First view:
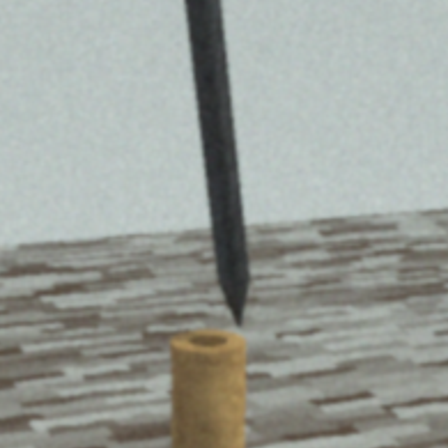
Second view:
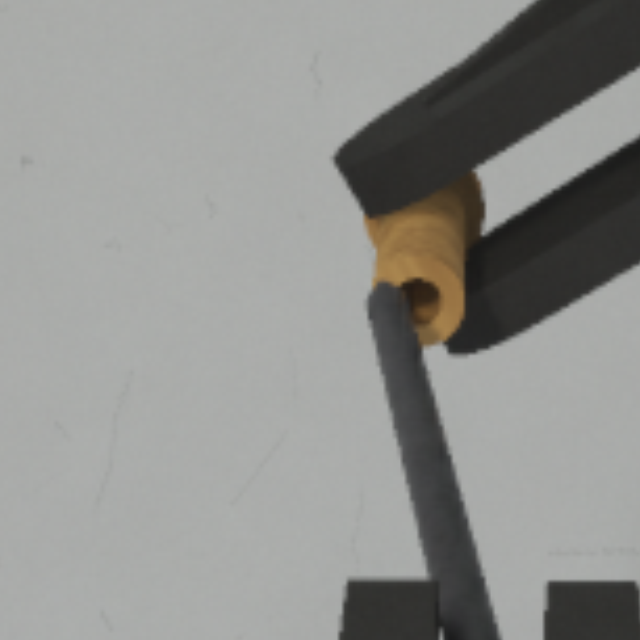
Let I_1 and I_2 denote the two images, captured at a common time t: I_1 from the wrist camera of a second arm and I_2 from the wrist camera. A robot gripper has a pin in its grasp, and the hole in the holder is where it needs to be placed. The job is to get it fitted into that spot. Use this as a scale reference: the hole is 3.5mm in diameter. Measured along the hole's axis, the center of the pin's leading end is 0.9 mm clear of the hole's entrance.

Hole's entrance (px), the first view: (208, 340)
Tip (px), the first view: (239, 326)
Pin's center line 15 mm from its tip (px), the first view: (220, 156)
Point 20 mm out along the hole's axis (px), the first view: (208, 104)
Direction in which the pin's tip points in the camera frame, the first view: [0.12, 0.86, 0.50]
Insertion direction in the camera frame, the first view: [0.00, 0.90, 0.43]
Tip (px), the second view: (381, 282)
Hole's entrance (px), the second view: (417, 302)
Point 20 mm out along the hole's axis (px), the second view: (410, 395)
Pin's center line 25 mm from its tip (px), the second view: (417, 425)
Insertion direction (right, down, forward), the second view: [-0.03, -0.46, 0.89]
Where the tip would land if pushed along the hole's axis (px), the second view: (382, 278)
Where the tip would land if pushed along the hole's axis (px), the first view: (239, 336)
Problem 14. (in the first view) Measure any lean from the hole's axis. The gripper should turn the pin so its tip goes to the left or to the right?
So the tip goes to the left.
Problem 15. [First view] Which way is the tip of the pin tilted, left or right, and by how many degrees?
Right, 7 degrees
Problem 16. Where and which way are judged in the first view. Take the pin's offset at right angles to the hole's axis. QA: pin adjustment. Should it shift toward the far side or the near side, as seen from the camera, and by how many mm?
Near side, 1 mm
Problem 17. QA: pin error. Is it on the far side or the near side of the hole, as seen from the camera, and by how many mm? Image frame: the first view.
Far side, 1 mm
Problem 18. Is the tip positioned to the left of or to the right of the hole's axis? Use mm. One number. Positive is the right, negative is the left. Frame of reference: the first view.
3
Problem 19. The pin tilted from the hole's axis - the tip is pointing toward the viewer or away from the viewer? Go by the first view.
Away
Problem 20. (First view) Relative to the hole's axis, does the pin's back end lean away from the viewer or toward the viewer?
Toward
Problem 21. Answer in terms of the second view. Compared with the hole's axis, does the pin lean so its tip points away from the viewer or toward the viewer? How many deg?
3 deg toward
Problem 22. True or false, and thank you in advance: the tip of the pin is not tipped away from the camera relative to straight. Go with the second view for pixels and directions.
True
